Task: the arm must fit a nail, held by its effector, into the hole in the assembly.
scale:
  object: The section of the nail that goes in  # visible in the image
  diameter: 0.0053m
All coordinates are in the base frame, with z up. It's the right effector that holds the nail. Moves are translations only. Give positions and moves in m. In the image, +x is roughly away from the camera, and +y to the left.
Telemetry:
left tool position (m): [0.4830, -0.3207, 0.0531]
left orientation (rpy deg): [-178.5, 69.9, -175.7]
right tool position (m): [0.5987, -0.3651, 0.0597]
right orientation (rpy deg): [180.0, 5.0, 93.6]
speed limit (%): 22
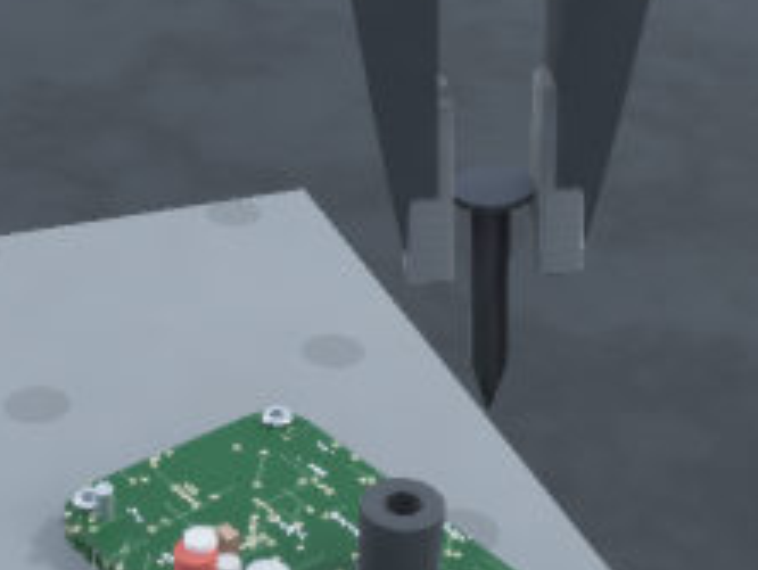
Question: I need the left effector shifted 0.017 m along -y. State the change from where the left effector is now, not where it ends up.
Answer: [0.0000, -0.0170, 0.0000]
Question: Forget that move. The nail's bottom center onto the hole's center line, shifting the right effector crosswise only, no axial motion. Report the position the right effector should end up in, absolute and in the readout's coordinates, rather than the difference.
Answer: [0.5961, -0.3537, 0.0597]
